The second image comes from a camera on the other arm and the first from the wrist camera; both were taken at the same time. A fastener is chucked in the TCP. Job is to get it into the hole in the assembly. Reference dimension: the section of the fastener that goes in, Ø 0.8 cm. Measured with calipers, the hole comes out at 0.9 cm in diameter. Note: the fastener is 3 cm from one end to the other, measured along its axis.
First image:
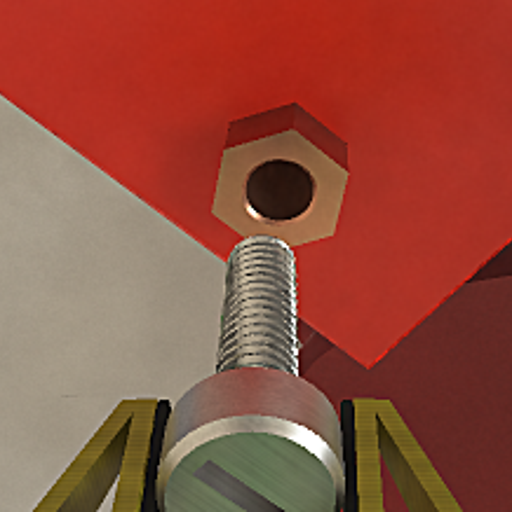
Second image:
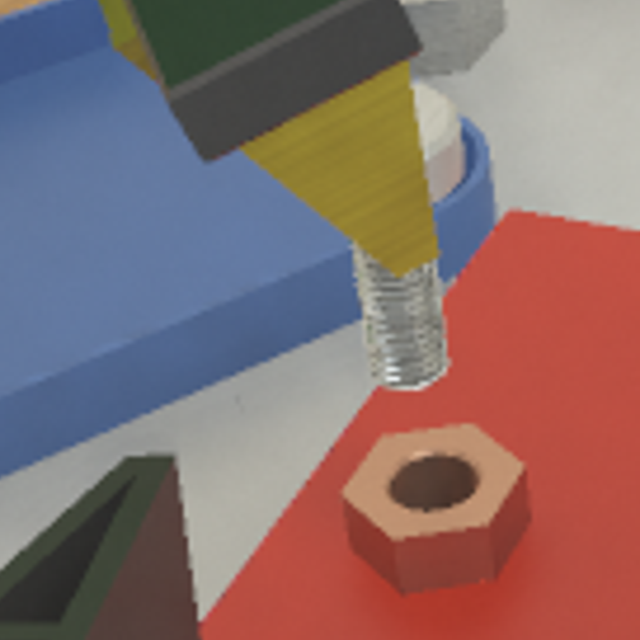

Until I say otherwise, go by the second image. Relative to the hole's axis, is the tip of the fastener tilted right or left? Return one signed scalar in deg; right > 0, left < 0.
-1
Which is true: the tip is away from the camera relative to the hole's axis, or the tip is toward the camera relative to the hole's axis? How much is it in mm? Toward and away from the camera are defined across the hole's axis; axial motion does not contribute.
away, 1.3 mm
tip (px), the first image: (261, 262)
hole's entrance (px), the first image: (279, 193)
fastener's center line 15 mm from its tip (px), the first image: (257, 360)
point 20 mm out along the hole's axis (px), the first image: (271, 296)
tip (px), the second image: (409, 367)
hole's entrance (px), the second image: (433, 479)
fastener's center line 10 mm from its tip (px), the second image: (398, 288)
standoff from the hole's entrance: 13.7 mm
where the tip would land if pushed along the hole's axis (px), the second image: (425, 472)
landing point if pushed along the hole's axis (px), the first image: (268, 196)
